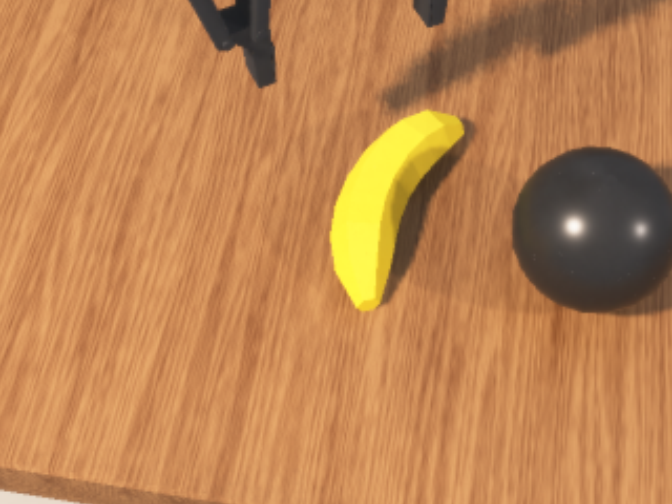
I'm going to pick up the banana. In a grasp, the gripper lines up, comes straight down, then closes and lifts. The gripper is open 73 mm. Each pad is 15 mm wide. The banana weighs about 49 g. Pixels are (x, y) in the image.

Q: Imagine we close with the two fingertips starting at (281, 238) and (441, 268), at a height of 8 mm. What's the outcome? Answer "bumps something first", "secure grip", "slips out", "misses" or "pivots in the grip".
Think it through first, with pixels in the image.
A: Way in: clear.
The fingers overlap it by 18 mm from their tips.
Width at the pads: 29 mm
Once gripped, the pads press on it head-on.
Weight: about 49 g
Center of mass: (386, 190), 31 mm horizontally from the middle of where it's gripped
The pads can hold that.
Answer: secure grip
